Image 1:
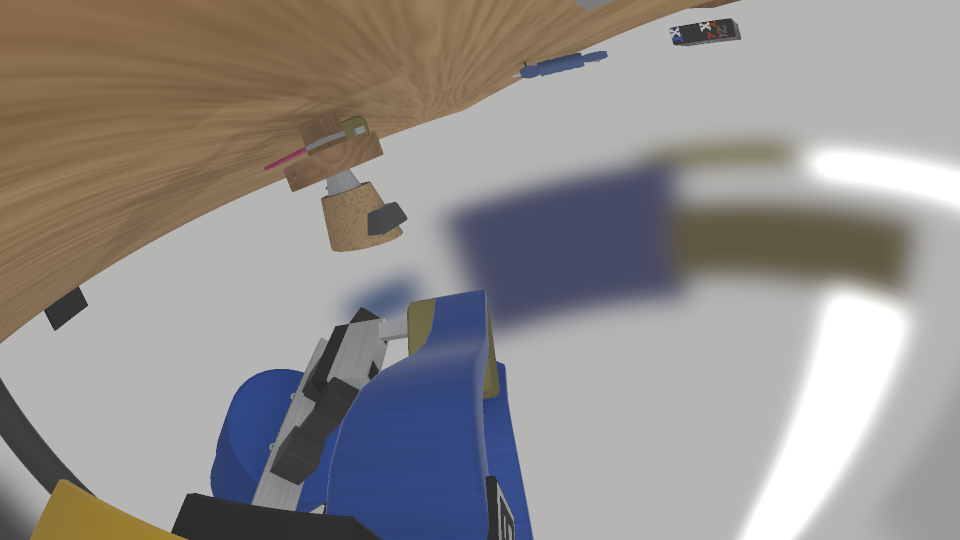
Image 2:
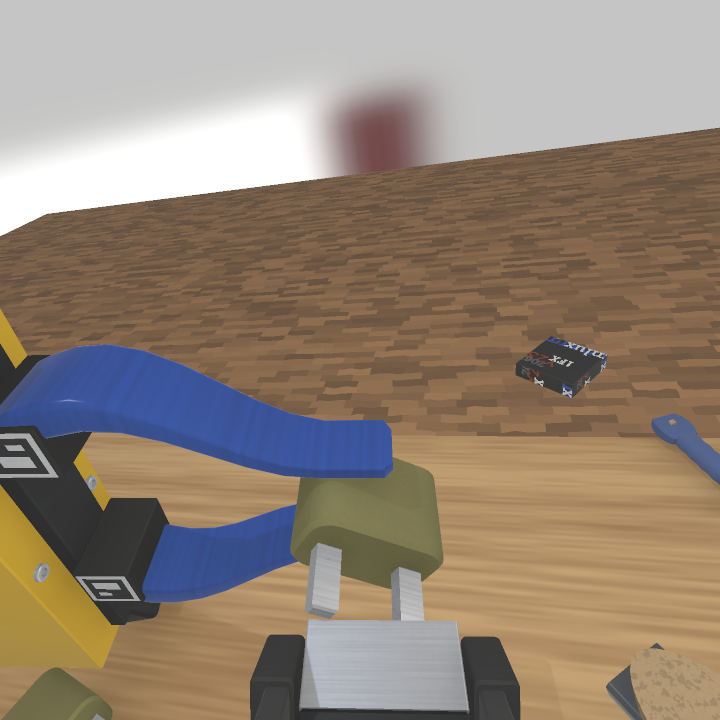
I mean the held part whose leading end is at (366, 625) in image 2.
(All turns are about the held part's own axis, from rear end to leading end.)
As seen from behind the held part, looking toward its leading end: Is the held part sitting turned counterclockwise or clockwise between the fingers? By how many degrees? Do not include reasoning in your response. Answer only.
29° counterclockwise

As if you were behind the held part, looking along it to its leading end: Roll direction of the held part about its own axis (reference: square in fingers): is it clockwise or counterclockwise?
counterclockwise
